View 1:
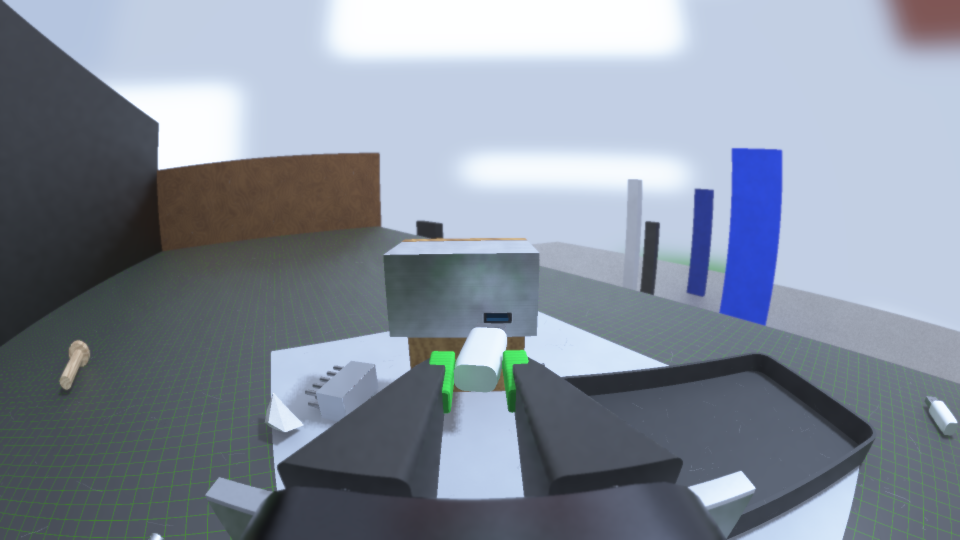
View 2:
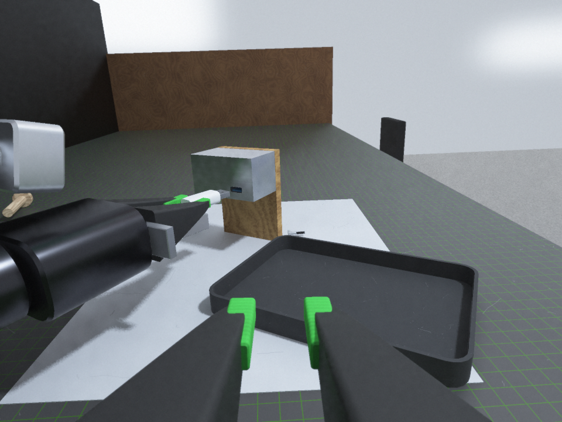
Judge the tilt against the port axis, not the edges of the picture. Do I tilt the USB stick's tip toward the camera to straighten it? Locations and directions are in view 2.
No.
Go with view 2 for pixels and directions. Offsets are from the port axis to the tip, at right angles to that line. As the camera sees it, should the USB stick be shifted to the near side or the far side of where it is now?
the near side
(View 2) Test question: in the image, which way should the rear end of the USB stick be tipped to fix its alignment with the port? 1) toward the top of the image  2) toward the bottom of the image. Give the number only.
2
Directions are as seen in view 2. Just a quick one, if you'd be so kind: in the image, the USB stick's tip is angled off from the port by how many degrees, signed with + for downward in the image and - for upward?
+4°
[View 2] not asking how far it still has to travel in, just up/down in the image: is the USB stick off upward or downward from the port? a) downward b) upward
b
